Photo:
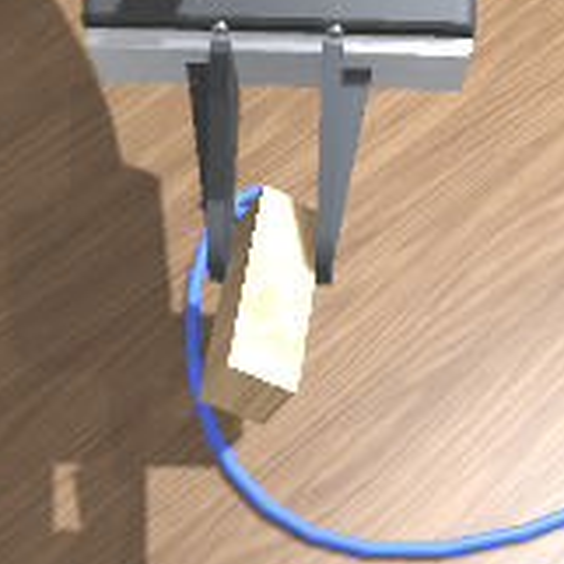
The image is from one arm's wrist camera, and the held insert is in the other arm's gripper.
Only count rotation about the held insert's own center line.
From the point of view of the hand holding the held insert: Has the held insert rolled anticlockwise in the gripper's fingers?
Yes
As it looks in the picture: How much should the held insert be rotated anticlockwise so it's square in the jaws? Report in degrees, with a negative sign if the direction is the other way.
+29
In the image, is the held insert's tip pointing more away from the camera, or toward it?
Toward
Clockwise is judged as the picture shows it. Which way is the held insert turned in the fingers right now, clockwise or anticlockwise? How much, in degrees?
29° clockwise
